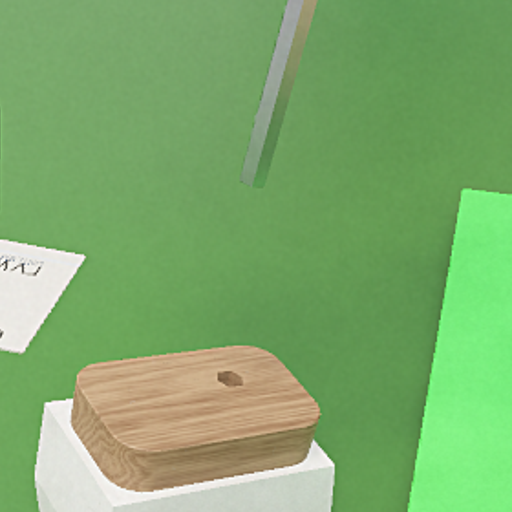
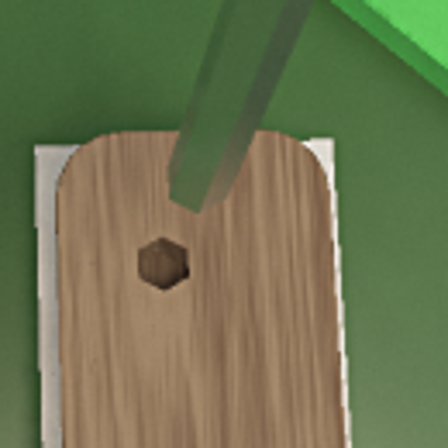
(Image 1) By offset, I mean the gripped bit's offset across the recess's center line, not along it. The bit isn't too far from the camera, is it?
No, it isn't.

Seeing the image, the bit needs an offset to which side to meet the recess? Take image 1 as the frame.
The right

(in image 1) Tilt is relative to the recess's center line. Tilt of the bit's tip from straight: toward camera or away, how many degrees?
Away, 2.6°

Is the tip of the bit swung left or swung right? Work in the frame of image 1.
It's swung left.

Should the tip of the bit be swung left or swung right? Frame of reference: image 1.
It should be swung right.
